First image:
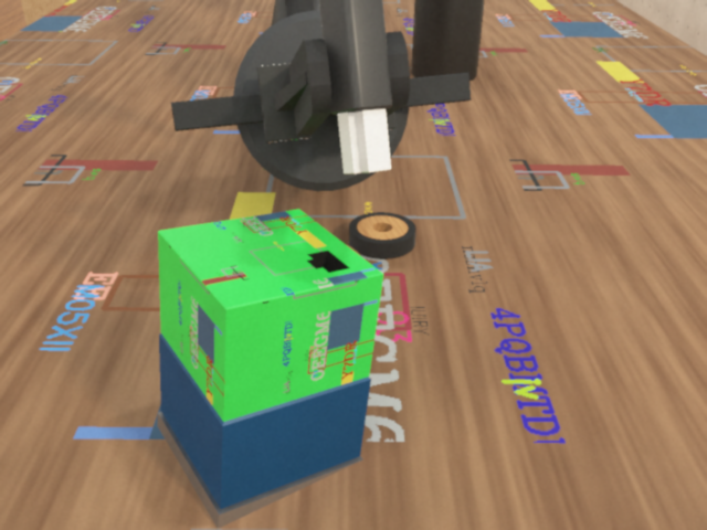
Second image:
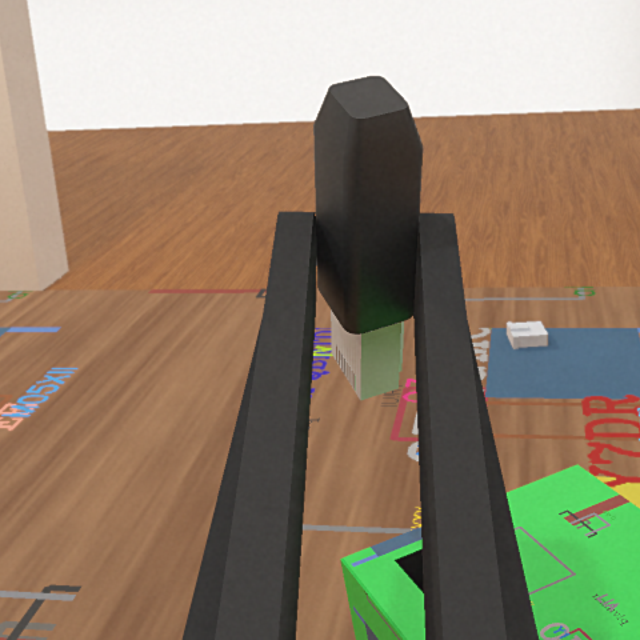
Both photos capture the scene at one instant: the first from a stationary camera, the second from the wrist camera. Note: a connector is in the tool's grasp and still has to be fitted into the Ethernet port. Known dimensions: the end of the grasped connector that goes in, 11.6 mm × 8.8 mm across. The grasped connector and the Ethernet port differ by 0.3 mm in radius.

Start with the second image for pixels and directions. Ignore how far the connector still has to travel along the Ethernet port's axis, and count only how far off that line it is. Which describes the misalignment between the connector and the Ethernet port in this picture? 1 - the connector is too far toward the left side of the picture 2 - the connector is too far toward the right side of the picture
1
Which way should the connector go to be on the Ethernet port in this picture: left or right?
right
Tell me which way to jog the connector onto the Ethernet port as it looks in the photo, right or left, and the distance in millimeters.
Right, 5 millimeters
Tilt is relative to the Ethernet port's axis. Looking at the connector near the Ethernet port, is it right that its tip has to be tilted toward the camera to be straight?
Yes
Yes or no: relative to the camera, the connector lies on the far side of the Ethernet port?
Yes
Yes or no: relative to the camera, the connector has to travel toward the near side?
Yes
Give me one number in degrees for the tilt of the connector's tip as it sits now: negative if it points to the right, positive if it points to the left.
+8°
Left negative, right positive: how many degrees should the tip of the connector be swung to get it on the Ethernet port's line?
8°
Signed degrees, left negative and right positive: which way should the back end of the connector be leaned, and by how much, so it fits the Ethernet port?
-8°
